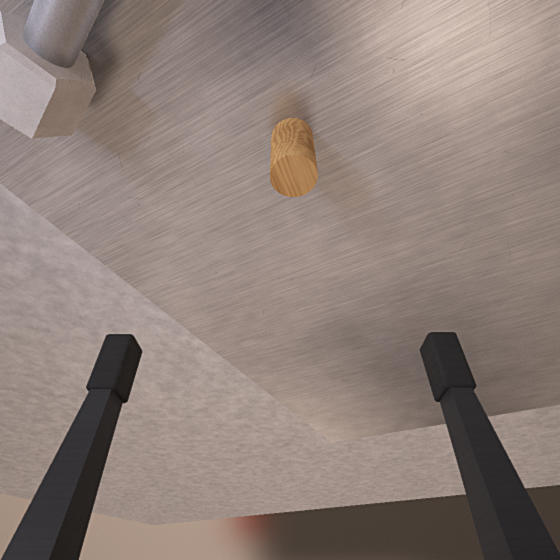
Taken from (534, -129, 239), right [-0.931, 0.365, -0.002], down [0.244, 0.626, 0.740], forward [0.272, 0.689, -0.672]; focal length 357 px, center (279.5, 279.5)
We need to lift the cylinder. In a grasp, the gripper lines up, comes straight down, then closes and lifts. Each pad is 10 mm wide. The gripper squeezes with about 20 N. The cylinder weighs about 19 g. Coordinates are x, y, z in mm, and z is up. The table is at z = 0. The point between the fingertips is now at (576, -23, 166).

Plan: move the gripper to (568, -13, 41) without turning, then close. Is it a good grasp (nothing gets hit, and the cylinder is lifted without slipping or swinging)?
Yes

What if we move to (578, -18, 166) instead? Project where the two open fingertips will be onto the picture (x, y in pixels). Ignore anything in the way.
(142, 351) and (417, 349)

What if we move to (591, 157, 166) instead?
(278, 470) and (423, 470)

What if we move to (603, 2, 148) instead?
(137, 347) and (358, 346)

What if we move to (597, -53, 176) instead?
(14, 333) and (351, 331)
